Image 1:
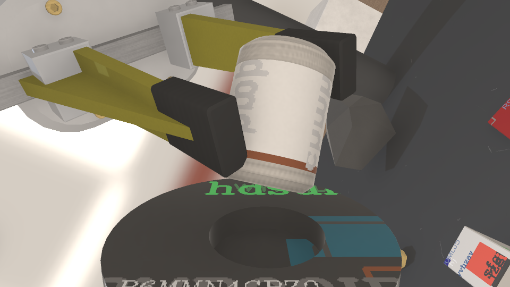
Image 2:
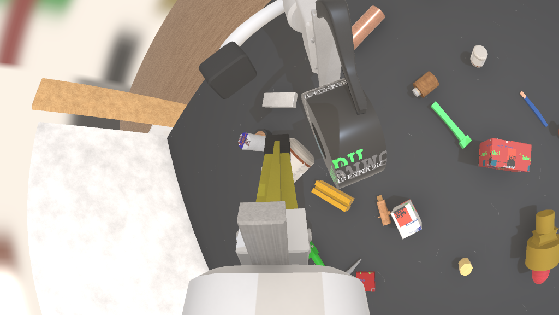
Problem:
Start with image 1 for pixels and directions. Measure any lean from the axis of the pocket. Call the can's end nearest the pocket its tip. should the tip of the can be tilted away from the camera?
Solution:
yes
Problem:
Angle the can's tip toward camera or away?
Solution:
away
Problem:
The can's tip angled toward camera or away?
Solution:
toward
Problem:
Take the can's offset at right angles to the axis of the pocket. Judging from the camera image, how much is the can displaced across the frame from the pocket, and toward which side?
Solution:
1.3 mm toward the left
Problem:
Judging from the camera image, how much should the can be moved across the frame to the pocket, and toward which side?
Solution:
1.3 mm toward the right
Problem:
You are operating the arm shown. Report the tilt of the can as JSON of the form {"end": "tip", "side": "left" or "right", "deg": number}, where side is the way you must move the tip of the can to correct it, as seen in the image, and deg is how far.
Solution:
{"end": "tip", "side": "right", "deg": 11}
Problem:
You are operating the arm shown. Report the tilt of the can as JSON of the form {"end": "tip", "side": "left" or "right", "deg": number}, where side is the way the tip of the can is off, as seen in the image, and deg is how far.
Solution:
{"end": "tip", "side": "left", "deg": 11}
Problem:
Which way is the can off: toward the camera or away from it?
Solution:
Away from the camera, 1.6 mm.
